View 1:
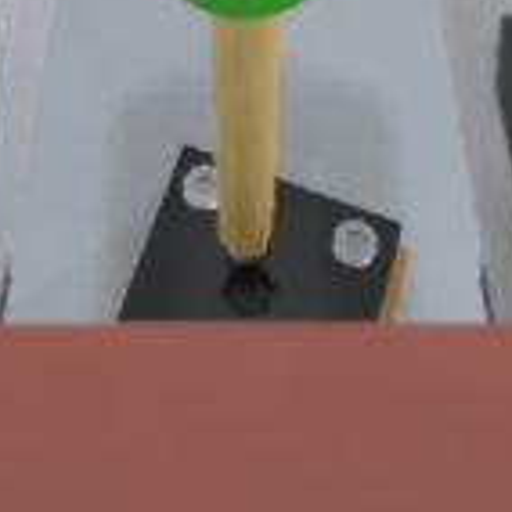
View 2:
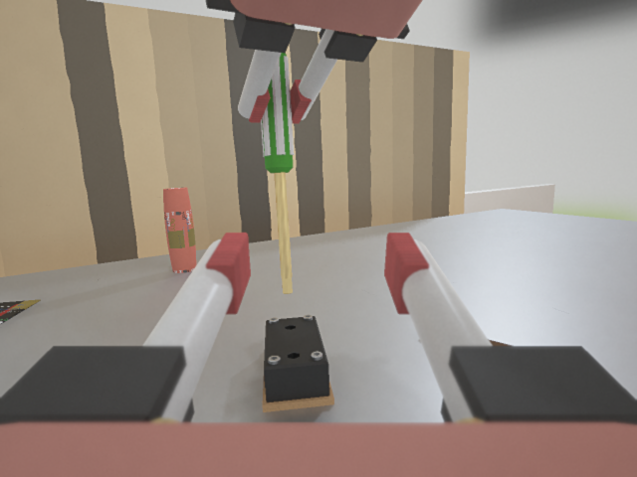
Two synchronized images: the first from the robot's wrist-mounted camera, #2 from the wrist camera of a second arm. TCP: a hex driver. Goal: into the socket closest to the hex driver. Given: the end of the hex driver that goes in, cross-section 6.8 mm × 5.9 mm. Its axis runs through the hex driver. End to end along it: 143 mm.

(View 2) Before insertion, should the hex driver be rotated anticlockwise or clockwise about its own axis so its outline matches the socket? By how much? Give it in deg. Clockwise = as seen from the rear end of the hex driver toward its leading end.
clockwise, 2 deg
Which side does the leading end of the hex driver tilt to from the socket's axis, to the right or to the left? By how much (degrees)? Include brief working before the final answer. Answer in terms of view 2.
Leading end at [287, 292]
50 mm back along its center line: [282, 212]
If it were straight, that would be at [282, 213]
The difference has a component of 0.5 px to the left
At about 1.68 px/mm, that's 0.5 / 1.68 = 0.3 mm
Its rear end leans asin(0.3 / 50) = 0° that way
Answer: 0 deg
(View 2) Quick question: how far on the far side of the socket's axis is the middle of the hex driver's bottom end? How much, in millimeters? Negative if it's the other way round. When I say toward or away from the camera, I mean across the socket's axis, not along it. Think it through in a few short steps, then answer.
View 2: leading end at [287, 292], socket at [290, 327]
View 1: leading end at [245, 234], socket at [248, 288]
Let g be the gap along the axis, d the offset away from view 2's camera, and s the offset to the right in view 2
s ≈ -0.4 mm
In view 2 it looks 20.7 mm out along the axis: 0.91 g + 0.41 d = 20.7
In view 1 it looks 6.3 mm out along the axis: 0.23 g + 0.88 d - 0.42 s = 6.3
Solving: g = 22.2 mm, d = 1.2 mm
Answer: 1.2
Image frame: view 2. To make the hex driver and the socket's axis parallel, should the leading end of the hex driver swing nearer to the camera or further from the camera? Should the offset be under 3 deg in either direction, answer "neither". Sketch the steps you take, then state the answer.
If it were straight, the hex driver would be seen about 71° from end-on
It's seen about 75° from end-on
Its rear end leans 75 - 71 = 4° further from the camera, so its leading end points nearer to the camera
Answer: further
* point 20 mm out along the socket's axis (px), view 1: [245, 249]
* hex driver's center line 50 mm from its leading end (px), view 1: [245, 62]
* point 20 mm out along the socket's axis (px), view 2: [288, 296]
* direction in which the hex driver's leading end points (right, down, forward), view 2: [0.05, 0.99, 0.13]
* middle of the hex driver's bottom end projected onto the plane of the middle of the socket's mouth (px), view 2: [289, 326]
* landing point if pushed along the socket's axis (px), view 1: [248, 279]
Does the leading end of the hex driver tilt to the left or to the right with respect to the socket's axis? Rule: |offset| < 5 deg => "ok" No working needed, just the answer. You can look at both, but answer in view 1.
ok
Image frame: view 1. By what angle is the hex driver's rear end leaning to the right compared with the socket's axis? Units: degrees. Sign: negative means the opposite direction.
1
